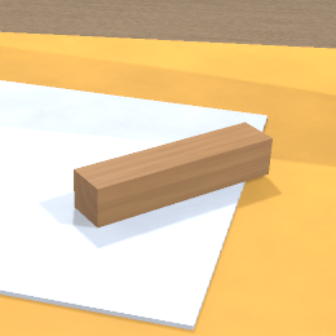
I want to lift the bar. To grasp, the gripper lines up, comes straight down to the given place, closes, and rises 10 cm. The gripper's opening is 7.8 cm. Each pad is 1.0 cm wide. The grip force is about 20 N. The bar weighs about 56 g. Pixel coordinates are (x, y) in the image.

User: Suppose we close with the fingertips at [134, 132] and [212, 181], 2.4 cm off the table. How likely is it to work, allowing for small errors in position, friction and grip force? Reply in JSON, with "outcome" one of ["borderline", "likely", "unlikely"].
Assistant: {"outcome": "borderline"}
